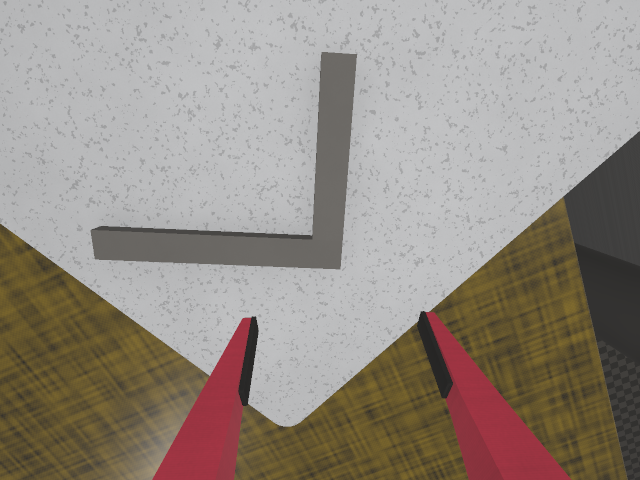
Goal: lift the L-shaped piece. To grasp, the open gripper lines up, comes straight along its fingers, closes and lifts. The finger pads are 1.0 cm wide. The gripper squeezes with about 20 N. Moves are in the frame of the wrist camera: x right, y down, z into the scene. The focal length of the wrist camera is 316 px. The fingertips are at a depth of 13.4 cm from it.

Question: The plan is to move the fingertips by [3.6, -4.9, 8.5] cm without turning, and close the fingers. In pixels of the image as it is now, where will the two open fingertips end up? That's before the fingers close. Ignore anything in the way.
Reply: [333, 219] and [431, 217]

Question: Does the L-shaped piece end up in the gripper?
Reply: No.
